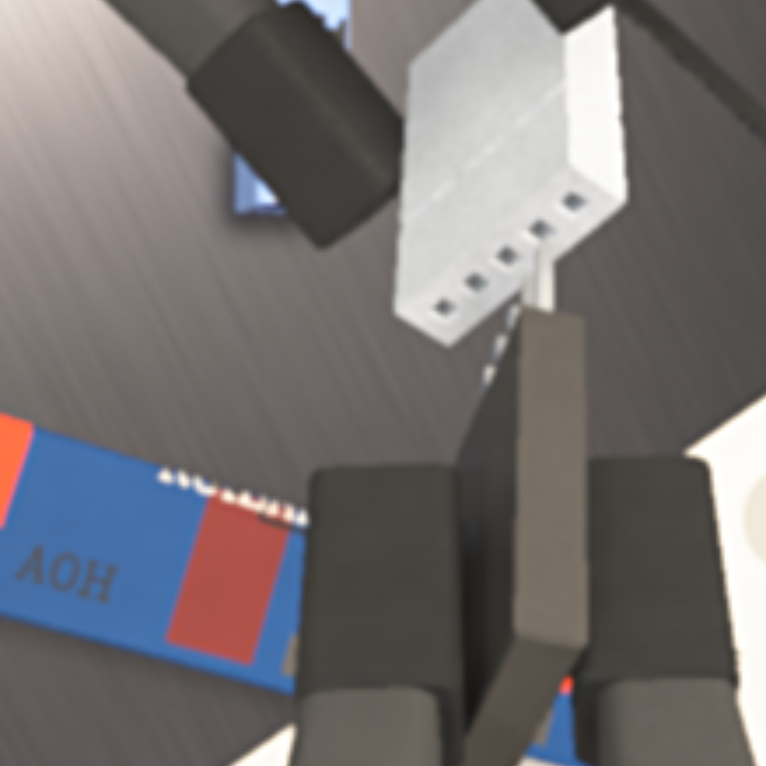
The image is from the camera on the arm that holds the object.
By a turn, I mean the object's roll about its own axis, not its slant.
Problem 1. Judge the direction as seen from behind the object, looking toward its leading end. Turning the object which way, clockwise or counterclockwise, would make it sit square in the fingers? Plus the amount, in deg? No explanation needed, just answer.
Counterclockwise, 18 degrees

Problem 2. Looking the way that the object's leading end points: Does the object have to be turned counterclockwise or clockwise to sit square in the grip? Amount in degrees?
Counterclockwise, 18 degrees

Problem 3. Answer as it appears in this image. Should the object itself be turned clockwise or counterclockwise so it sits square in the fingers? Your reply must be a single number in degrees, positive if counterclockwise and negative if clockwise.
18
